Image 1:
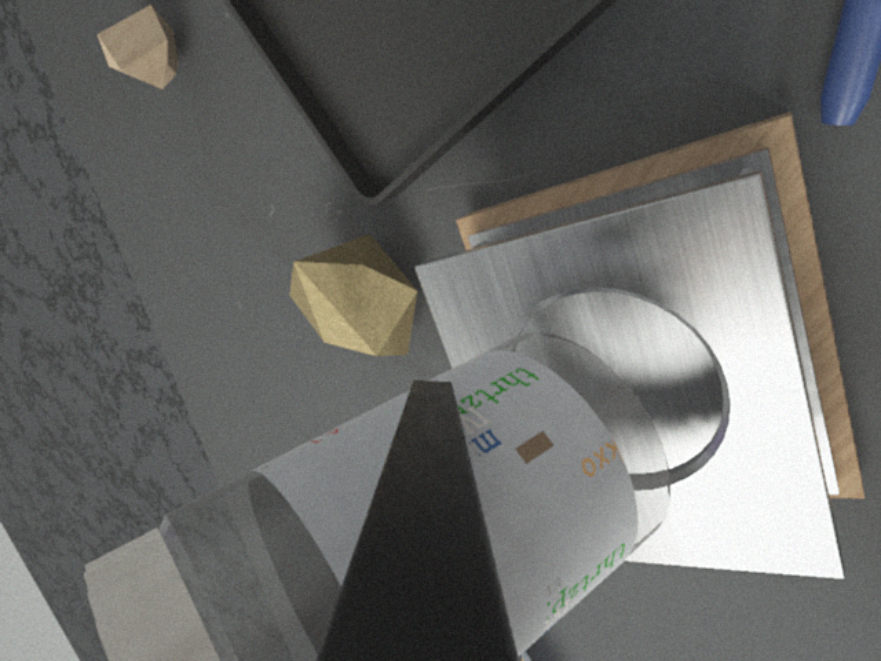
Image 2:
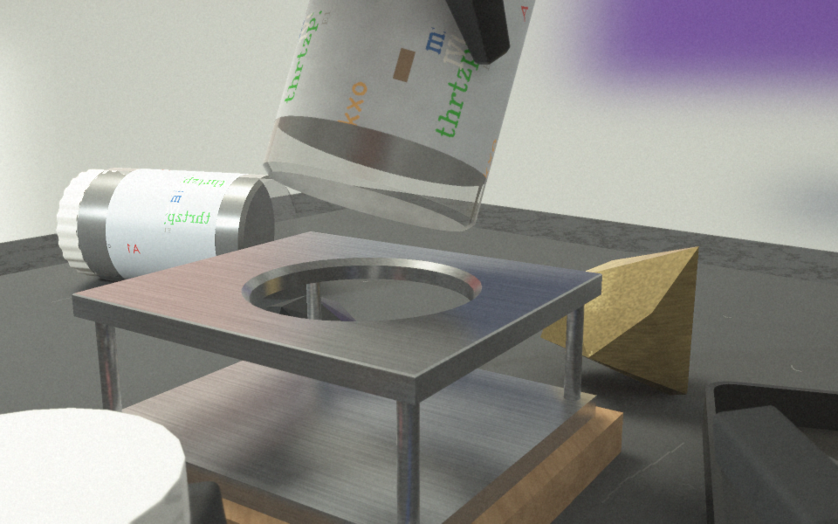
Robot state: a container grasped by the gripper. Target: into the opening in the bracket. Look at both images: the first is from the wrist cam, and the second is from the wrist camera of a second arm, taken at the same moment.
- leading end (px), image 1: [572, 435]
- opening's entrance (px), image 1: [604, 395]
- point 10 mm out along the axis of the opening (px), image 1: [595, 412]
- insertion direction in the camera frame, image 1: [0.49, -0.39, 0.78]
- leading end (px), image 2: [367, 203]
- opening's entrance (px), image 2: [362, 285]
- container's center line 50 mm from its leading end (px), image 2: [415, 30]
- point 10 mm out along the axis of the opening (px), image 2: [362, 250]
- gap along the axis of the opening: 22.7 mm
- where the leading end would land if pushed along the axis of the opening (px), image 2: [368, 283]
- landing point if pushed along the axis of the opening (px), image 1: [596, 394]
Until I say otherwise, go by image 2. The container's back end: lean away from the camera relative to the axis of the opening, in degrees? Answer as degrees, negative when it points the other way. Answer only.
17
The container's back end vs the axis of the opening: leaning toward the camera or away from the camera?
away
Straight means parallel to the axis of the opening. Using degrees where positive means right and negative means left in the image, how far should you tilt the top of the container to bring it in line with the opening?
-16°
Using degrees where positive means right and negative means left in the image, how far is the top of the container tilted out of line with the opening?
16°
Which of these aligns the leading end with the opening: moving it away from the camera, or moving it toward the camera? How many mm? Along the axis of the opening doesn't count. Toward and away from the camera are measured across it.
toward, 1.8 mm
